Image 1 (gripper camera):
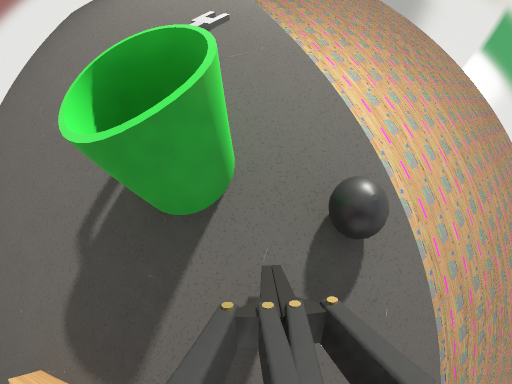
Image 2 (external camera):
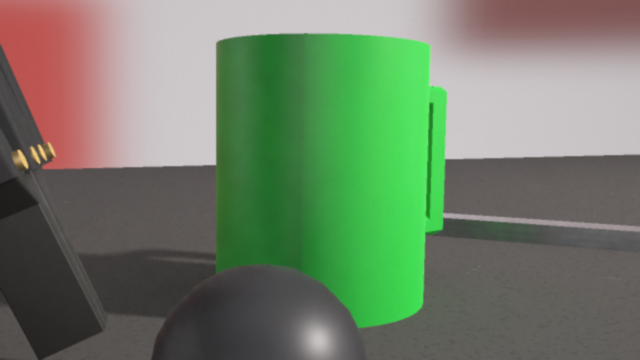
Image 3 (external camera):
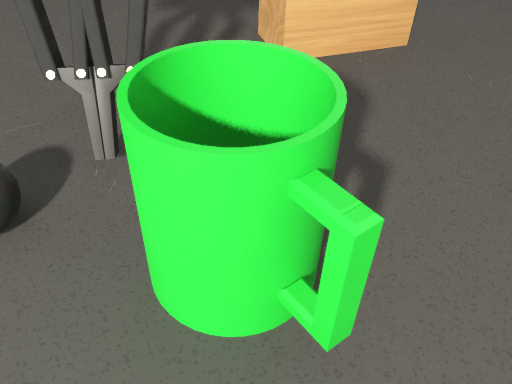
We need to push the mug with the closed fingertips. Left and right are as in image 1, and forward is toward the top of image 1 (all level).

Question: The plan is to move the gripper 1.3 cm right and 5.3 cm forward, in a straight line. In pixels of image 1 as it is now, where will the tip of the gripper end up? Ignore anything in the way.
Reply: (289, 194)

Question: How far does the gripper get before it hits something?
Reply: All the way

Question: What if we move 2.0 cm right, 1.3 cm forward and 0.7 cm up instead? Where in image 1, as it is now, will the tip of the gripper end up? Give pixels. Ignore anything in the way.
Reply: (305, 254)
